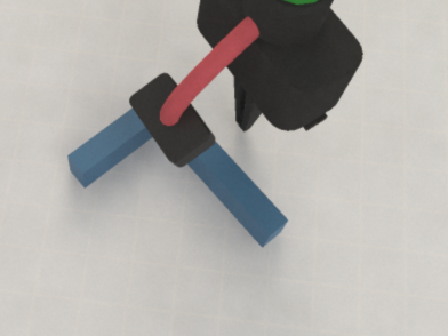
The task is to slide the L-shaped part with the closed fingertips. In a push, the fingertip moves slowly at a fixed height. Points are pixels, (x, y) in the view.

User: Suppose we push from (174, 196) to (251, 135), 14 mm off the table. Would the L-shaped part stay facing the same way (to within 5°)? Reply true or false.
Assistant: false

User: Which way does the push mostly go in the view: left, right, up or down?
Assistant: right
